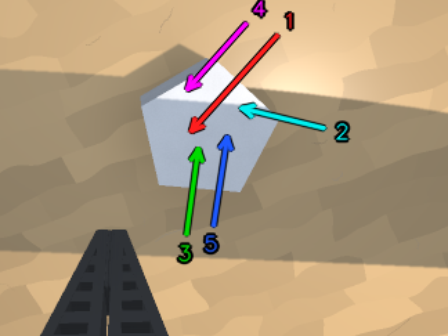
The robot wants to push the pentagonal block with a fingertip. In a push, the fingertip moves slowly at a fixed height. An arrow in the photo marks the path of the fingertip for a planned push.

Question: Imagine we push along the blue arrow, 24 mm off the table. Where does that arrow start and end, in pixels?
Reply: From (213, 225) to (227, 137)

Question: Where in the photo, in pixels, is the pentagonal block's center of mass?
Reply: (202, 127)

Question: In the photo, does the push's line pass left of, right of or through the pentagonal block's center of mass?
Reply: Right of it

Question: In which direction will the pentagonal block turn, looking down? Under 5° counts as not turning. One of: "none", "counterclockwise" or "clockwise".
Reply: counterclockwise
